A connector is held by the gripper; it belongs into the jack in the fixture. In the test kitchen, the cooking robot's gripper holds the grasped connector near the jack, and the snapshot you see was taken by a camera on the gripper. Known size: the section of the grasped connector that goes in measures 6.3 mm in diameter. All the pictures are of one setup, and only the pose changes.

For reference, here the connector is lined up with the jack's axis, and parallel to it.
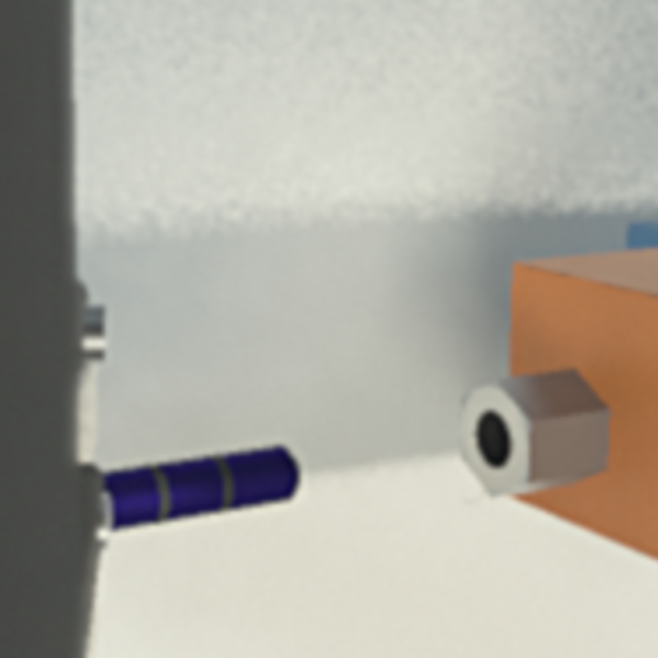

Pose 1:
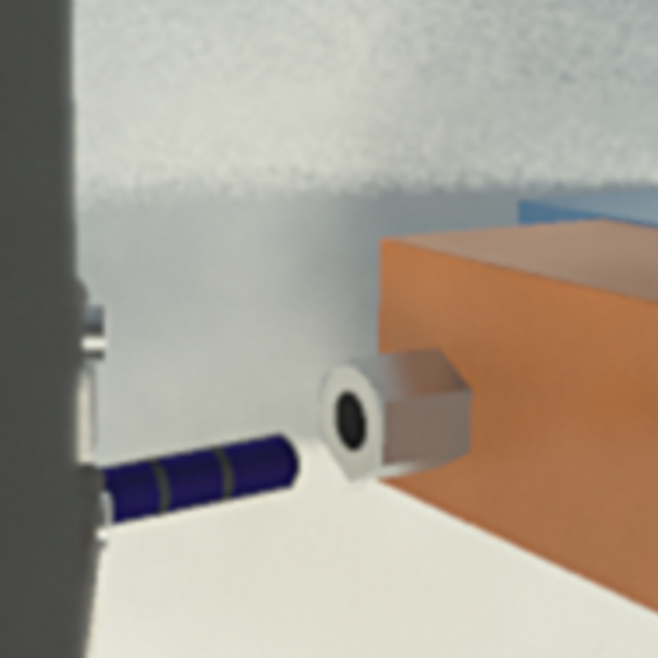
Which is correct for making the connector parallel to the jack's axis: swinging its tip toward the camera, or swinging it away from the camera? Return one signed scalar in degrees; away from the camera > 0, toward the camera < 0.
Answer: +1

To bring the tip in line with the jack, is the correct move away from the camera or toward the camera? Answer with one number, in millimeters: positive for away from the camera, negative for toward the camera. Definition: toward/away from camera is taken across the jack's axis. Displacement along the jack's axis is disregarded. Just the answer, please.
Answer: +0.9

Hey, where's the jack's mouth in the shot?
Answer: [350, 421]

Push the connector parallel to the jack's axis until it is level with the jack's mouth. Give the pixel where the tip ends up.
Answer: [359, 448]

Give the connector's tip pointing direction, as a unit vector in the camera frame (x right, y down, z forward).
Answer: [0.88, -0.12, 0.45]

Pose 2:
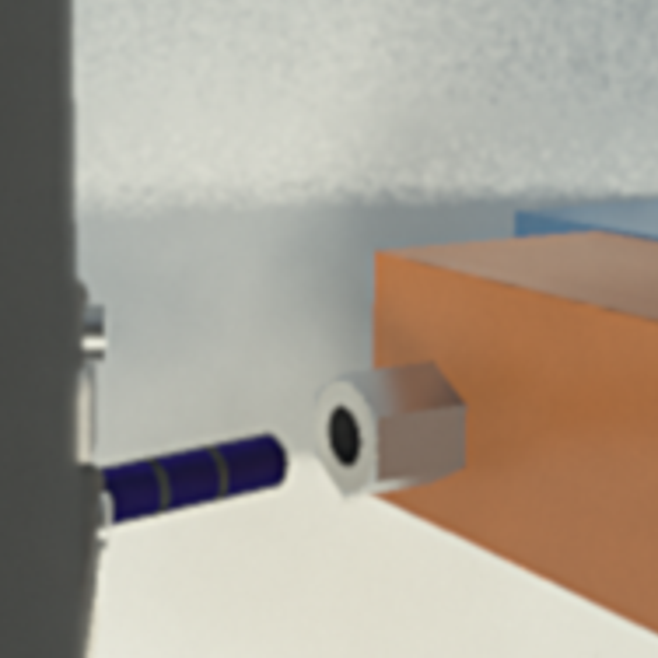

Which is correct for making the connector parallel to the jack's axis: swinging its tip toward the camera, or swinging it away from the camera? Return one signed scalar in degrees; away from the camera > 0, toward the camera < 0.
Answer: -6

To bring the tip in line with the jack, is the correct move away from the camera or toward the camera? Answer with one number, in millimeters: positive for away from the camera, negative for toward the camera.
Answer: -3.0

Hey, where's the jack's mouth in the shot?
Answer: [344, 436]

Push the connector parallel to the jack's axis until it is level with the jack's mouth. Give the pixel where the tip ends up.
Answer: [332, 450]

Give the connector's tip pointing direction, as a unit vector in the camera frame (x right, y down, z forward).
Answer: [0.83, -0.11, 0.55]

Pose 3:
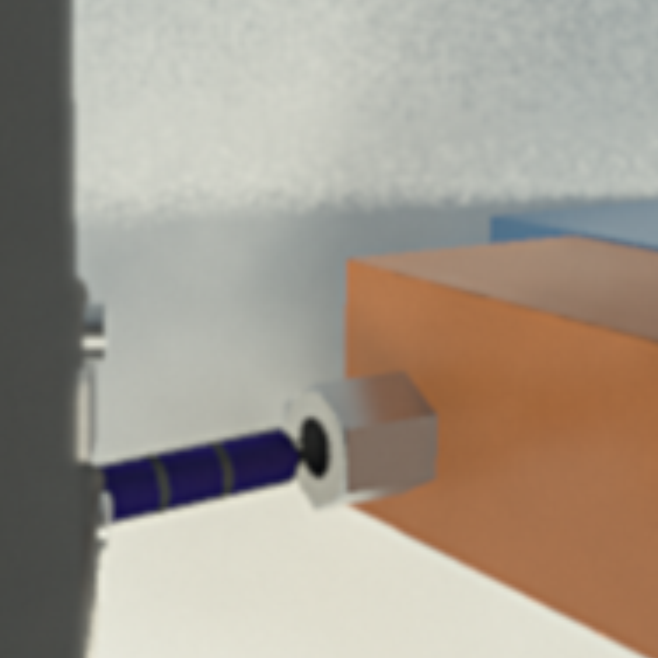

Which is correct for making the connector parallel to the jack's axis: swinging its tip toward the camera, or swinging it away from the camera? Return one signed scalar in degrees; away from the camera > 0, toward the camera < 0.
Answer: +1

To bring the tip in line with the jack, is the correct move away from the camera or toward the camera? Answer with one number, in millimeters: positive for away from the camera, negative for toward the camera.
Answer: +1.2

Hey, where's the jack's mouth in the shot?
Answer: [314, 447]

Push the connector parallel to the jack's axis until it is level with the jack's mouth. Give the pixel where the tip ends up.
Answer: [320, 449]

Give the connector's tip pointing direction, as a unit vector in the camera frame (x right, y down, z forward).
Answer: [0.88, -0.14, 0.45]

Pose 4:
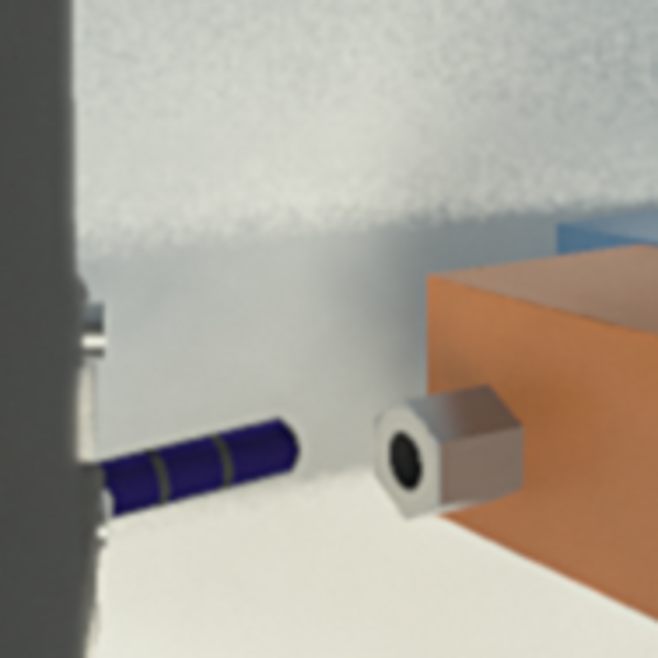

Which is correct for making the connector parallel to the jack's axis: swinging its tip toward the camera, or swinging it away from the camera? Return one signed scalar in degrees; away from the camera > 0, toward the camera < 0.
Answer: +1

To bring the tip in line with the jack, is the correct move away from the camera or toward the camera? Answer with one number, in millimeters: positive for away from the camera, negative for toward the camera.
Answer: +2.6

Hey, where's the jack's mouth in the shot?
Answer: [405, 461]

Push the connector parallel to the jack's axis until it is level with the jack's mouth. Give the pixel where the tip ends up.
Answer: [409, 420]

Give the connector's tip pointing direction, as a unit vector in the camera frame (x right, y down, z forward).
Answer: [0.88, -0.17, 0.44]

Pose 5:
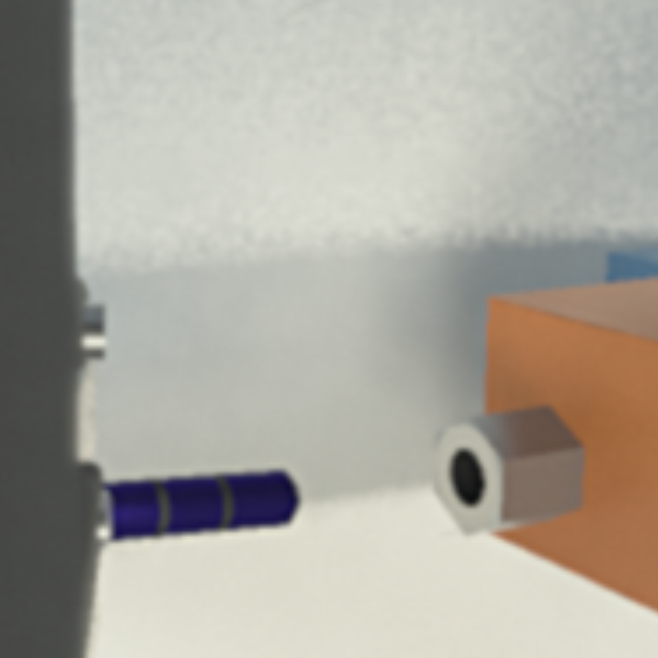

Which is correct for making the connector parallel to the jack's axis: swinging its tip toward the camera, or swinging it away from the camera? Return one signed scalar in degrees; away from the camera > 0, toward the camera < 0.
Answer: -1

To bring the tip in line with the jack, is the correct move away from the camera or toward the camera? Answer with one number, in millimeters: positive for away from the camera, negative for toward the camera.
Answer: +0.4

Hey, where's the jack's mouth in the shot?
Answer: [467, 477]

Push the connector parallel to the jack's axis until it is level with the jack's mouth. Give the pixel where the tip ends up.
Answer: [467, 467]

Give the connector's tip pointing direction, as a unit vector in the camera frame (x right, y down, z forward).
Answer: [0.88, 0.00, 0.47]

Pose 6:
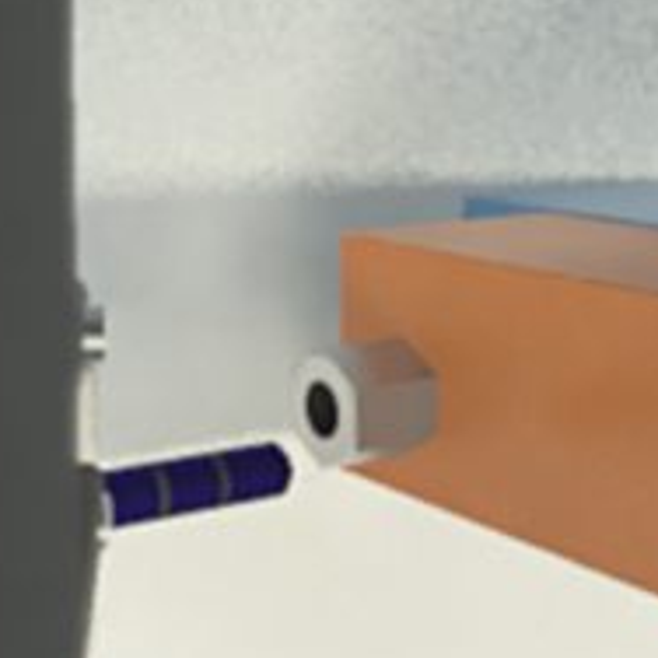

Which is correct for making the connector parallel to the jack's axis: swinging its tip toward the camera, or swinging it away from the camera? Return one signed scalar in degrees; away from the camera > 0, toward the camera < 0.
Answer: 0

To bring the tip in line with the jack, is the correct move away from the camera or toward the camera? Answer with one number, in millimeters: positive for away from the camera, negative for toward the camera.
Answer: +3.3

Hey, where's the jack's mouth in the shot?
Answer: [322, 409]

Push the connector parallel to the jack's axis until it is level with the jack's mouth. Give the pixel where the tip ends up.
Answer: [347, 455]

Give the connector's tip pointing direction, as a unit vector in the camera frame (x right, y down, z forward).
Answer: [0.85, -0.09, 0.52]

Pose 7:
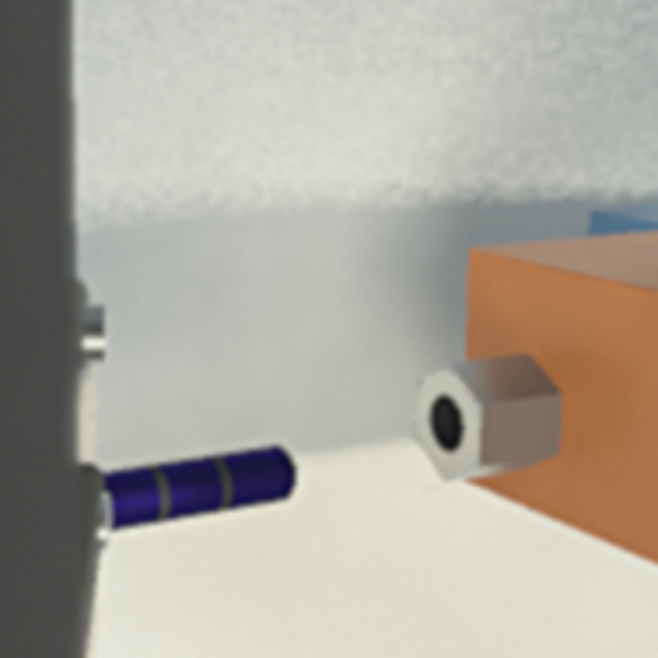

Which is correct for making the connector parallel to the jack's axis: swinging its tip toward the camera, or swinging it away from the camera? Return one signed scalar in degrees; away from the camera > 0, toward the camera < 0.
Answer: -2

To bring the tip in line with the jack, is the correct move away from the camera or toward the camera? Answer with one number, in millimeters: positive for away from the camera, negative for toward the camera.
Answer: +1.9

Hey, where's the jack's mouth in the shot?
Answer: [446, 423]

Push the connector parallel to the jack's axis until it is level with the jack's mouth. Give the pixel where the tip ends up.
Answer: [460, 444]

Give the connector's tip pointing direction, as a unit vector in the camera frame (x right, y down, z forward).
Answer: [0.87, -0.08, 0.49]
